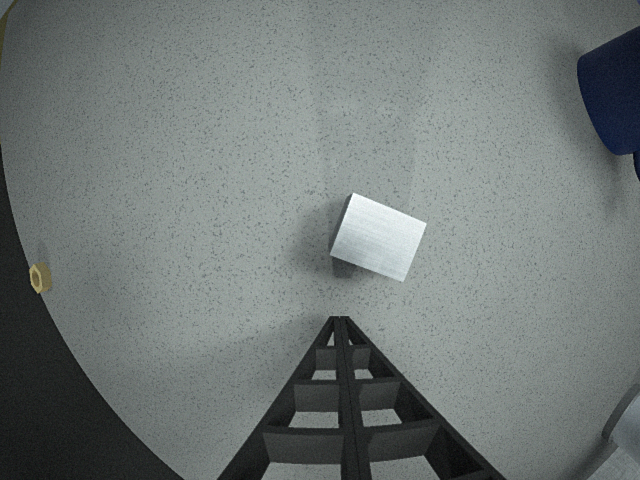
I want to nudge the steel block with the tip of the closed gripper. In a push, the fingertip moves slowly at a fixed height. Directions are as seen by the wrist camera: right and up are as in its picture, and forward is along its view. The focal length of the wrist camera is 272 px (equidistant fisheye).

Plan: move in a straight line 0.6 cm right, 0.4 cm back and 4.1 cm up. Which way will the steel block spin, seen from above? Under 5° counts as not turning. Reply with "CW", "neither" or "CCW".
CW
